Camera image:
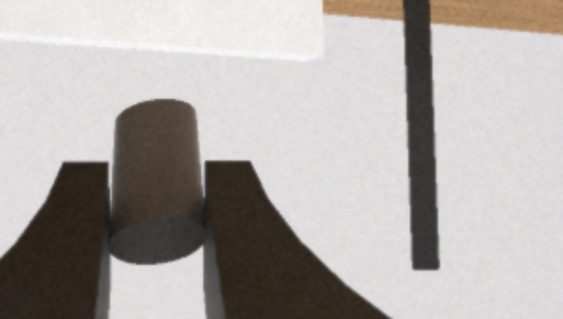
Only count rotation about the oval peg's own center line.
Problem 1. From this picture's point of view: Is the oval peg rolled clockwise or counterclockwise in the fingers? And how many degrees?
Counterclockwise, 9.9 degrees
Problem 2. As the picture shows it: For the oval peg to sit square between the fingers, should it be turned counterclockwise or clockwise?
Clockwise
